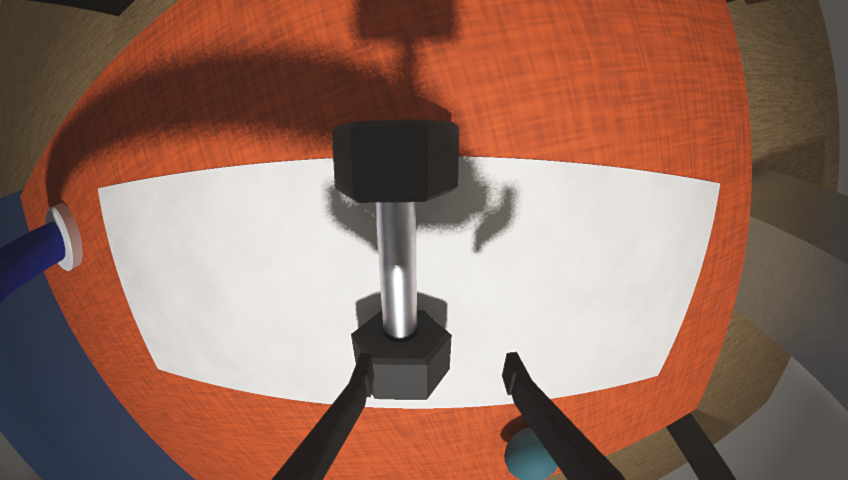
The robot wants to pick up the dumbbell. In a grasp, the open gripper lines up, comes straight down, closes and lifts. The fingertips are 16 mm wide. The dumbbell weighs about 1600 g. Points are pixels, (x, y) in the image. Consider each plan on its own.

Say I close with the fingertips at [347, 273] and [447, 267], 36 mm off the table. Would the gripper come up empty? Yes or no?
Yes

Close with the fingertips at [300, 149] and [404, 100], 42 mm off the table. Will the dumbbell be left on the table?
Yes

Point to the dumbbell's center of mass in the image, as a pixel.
[397, 268]
